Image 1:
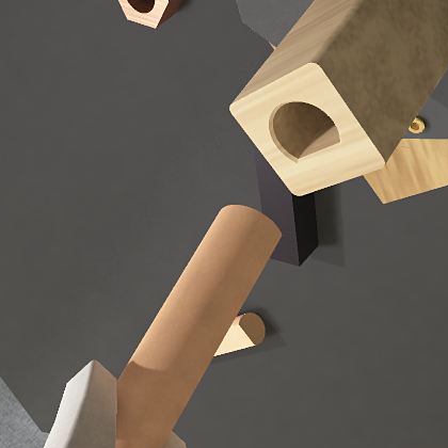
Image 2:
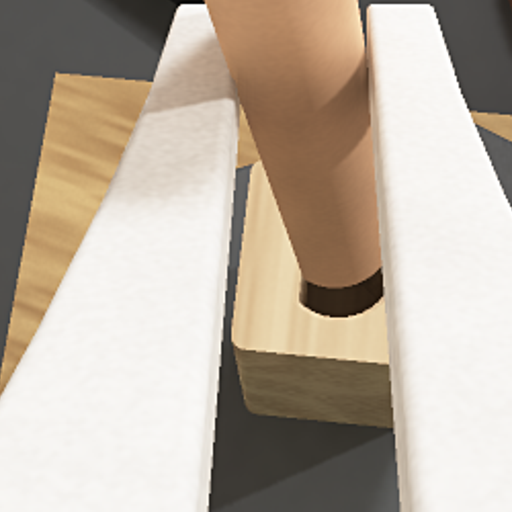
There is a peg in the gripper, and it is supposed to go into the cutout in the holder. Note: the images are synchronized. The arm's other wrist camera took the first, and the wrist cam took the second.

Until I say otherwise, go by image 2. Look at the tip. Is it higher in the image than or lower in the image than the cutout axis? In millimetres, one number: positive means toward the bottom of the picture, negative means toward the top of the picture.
5
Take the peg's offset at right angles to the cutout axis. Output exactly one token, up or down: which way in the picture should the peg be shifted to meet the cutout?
up
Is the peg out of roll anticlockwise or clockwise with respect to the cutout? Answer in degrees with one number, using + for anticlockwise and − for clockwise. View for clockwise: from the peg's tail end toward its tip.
6
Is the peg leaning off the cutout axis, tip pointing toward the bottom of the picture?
yes
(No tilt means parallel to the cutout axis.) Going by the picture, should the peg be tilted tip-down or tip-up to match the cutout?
tip-up
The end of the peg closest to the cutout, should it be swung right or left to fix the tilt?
It should be swung left.
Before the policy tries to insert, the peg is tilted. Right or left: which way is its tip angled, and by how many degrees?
Right, 6 degrees
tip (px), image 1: [250, 229]
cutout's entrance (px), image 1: [304, 135]
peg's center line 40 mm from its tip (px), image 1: [148, 404]
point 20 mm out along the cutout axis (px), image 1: [258, 198]
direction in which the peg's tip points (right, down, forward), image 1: [0.49, -0.82, 0.31]
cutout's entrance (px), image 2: [338, 259]
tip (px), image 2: [336, 230]
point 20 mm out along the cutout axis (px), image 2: [341, 216]
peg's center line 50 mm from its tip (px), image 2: [285, 42]
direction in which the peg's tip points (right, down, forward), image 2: [0.10, 0.47, 0.88]
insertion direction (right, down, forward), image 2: [0.00, 0.43, 0.90]
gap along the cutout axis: 30 mm
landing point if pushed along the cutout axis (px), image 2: [332, 295]
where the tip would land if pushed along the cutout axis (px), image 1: [322, 129]
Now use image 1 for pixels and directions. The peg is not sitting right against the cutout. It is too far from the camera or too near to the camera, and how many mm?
Too near to the camera, by 4 mm.
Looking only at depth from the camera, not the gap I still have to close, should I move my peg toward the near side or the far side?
Toward the far side.
